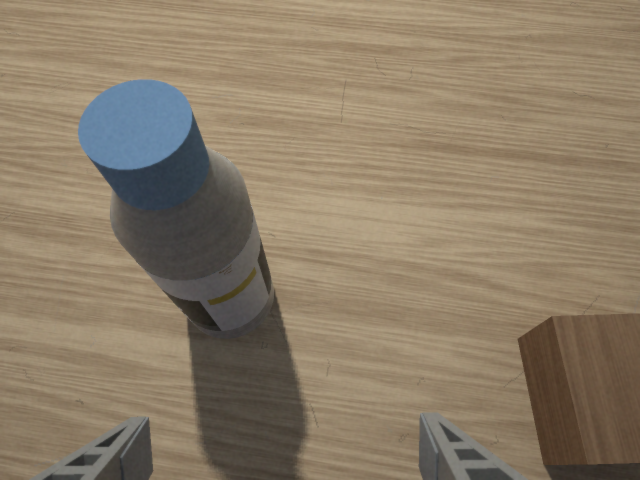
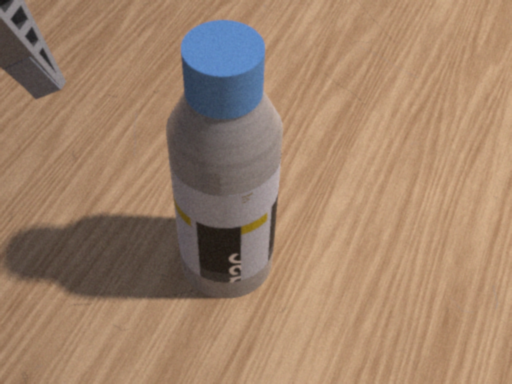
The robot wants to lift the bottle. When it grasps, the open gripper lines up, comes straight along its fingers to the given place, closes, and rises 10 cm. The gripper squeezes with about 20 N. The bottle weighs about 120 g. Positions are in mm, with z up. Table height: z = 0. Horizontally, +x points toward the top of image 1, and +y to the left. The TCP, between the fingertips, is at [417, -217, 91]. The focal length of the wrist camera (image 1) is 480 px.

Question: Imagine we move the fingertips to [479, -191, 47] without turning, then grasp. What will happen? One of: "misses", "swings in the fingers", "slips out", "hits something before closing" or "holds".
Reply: holds

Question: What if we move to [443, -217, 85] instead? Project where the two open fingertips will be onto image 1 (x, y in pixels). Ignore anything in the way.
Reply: [170, 350] and [407, 347]

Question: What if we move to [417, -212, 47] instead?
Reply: [178, 449] and [382, 446]

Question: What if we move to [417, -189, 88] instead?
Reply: [47, 444] and [310, 440]
